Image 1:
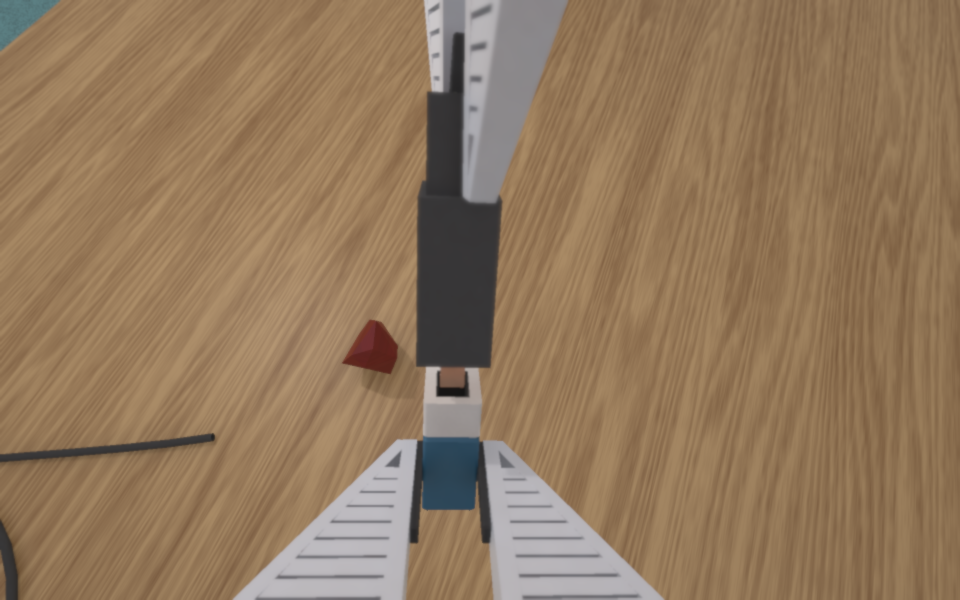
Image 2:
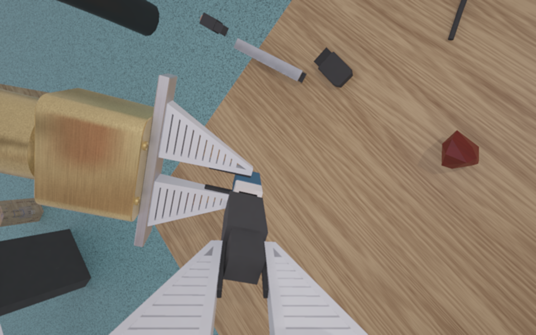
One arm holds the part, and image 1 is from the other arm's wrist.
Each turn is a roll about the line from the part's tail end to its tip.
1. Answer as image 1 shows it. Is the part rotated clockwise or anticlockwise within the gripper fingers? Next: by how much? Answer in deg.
Clockwise, 11.4 deg
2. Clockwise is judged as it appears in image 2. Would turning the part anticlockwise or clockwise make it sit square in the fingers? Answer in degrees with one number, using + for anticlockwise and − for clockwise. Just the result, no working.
11.4
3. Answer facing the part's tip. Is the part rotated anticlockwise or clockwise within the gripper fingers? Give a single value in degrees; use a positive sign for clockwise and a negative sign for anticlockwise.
-11.4
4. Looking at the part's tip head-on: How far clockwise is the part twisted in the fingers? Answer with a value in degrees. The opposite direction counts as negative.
-11.4
